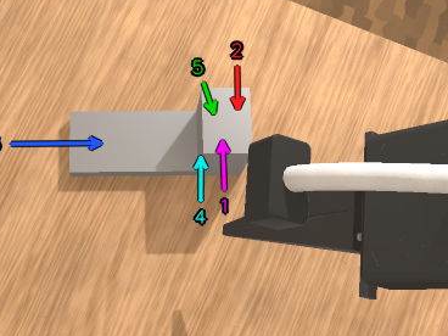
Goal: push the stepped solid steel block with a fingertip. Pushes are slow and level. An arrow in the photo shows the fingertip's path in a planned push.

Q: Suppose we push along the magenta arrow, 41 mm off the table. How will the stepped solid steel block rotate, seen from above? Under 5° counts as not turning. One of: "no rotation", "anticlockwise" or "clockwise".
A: anticlockwise
